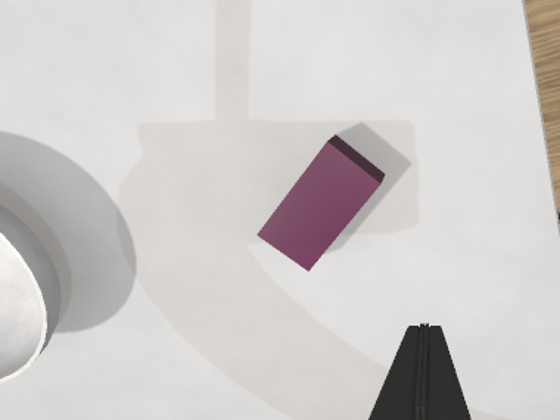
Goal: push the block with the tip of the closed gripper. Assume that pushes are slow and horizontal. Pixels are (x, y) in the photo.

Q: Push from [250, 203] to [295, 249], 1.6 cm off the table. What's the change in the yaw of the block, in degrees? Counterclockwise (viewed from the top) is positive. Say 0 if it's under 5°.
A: 33
